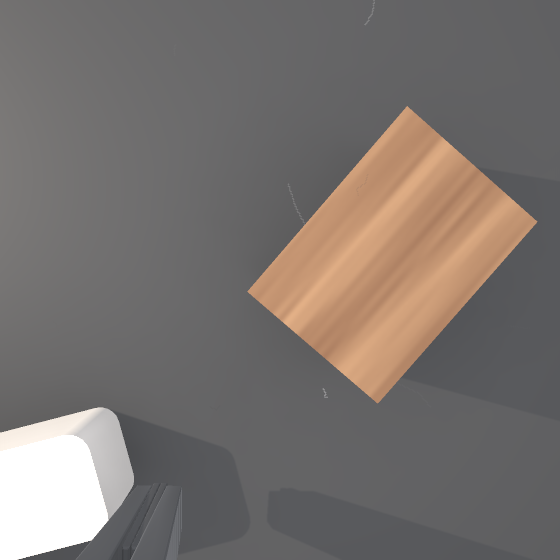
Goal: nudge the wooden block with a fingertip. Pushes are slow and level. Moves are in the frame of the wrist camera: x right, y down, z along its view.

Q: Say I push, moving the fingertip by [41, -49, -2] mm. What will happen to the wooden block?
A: It slides along with almost no turn.

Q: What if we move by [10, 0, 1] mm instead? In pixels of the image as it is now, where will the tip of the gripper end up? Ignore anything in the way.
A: [204, 502]
